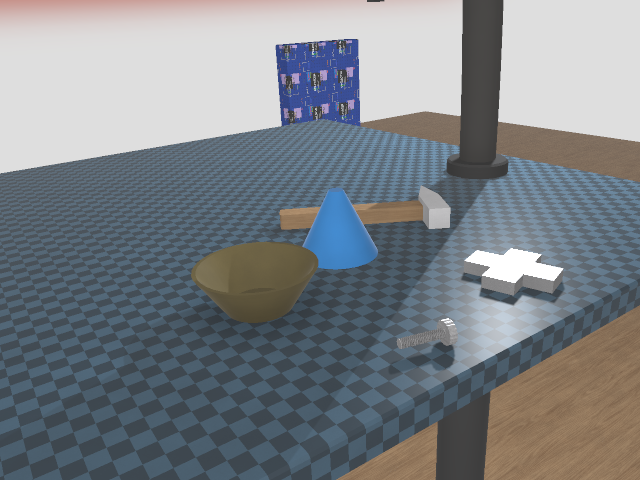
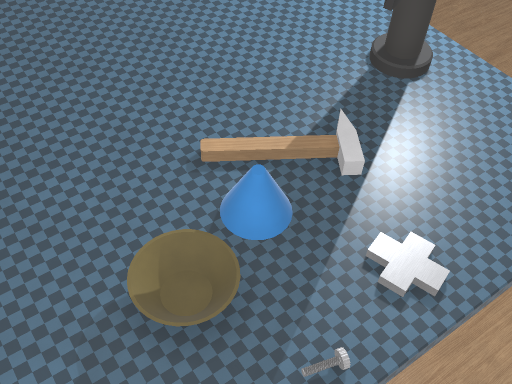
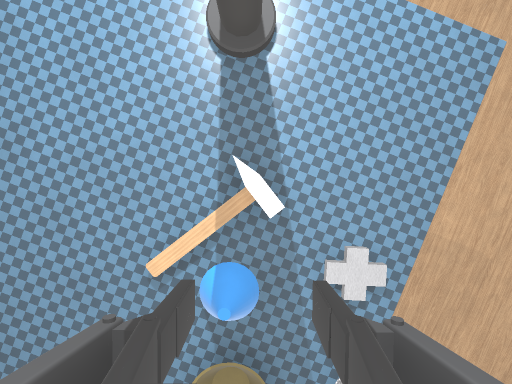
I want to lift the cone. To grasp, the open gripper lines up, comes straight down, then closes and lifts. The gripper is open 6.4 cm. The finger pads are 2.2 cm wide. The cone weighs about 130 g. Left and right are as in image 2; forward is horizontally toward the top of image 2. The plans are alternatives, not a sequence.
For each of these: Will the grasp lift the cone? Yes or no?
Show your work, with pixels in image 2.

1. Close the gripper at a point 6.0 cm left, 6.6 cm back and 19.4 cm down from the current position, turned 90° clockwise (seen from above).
Open fingertips: (256, 210) and (290, 173)
Their height above the table: 4.7 cm
Way in: clear.
The fingers overlap it by 1.7 cm from their tips.
They meet a corner or a slope.
That's too steep for friction to hold.
Answer: No

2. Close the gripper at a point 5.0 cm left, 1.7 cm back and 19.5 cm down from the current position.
Open fingertips: (258, 146) and (306, 171)
Their height above the table: 4.6 cm
Way in: clear.
Between the pads: nothing. They close 1.7 cm to the side of it.
Answer: No
